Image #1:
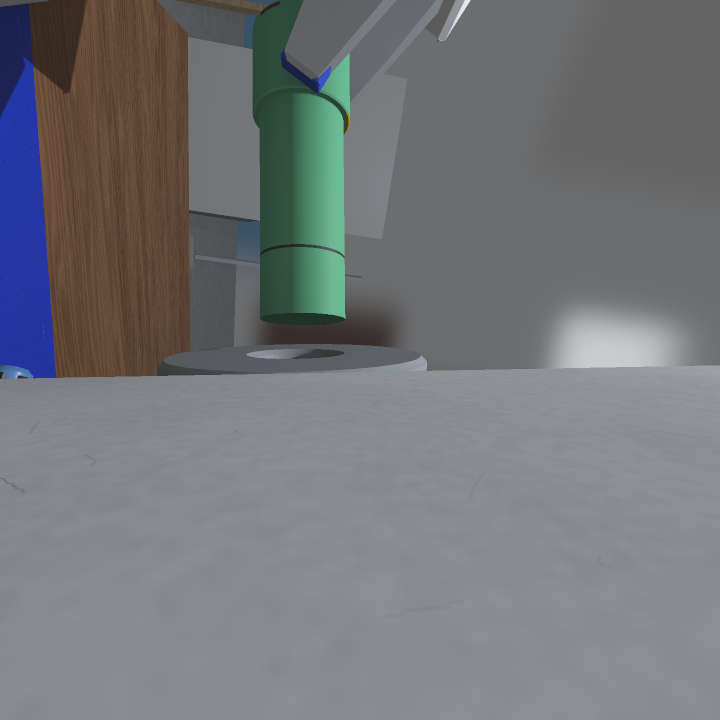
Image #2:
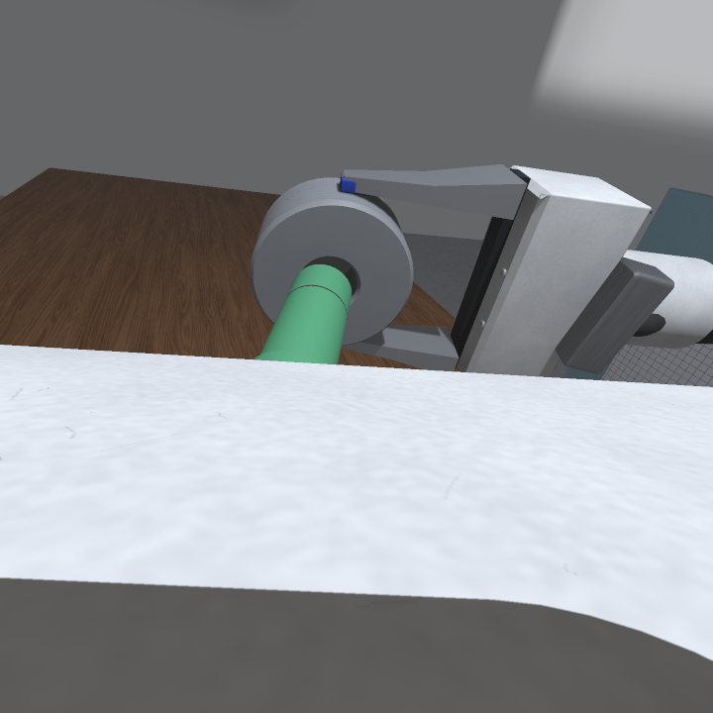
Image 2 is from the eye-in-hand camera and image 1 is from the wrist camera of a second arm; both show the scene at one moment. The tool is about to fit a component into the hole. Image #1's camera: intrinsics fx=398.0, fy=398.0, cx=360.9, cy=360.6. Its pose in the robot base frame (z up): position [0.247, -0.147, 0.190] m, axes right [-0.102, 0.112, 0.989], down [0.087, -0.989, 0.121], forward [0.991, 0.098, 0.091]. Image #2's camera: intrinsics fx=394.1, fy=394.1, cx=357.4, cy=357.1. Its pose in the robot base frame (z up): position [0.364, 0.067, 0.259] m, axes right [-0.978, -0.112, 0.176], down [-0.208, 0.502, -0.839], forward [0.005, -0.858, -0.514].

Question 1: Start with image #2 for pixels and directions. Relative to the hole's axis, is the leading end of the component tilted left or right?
right
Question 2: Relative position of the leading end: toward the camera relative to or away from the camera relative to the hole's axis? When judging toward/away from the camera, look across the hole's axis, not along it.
toward
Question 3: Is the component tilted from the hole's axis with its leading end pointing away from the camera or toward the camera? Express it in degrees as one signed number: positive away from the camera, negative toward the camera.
2
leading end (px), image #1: [303, 319]
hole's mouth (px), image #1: [296, 353]
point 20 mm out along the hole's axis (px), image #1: [295, 295]
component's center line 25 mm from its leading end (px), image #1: [302, 250]
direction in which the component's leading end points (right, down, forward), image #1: [0.01, 1.00, -0.04]
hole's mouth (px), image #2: [329, 285]
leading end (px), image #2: [322, 291]
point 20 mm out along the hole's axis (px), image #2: [330, 305]
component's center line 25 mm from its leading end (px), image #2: [313, 318]
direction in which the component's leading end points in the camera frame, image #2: [0.09, -0.61, 0.78]
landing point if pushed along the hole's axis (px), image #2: [322, 280]
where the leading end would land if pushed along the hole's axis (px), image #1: [303, 352]
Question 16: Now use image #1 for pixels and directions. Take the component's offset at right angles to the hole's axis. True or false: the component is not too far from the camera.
False
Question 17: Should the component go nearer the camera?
Yes
